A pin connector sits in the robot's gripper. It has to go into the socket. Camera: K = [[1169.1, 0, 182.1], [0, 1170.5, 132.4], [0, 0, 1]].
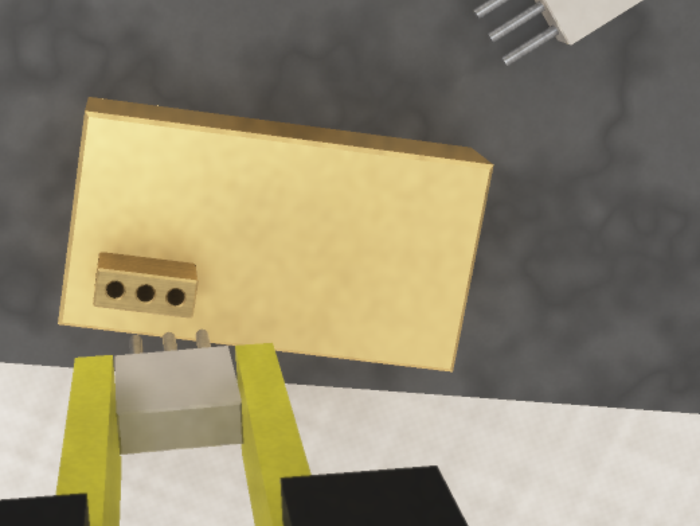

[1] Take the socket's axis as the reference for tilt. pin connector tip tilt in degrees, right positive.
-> -2

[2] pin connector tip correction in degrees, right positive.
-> 2

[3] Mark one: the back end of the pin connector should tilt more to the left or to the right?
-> left

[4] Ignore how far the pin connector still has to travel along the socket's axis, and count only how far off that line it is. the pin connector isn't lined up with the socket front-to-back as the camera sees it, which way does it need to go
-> forward, toward the camera

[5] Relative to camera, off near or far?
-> Far

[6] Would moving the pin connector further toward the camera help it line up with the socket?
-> Yes

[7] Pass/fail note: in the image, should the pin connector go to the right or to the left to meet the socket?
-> To the left

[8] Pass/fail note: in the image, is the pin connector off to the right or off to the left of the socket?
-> Off to the right

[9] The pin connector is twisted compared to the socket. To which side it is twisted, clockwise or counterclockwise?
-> Counterclockwise

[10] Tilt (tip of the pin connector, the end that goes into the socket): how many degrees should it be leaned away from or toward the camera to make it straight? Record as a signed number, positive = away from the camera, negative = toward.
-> 3°

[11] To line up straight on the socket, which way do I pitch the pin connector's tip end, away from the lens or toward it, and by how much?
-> Away from the lens, 3°

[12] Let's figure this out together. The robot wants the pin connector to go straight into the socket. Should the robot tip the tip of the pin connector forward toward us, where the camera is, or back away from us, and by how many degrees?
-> Back away from us, 3 degrees.
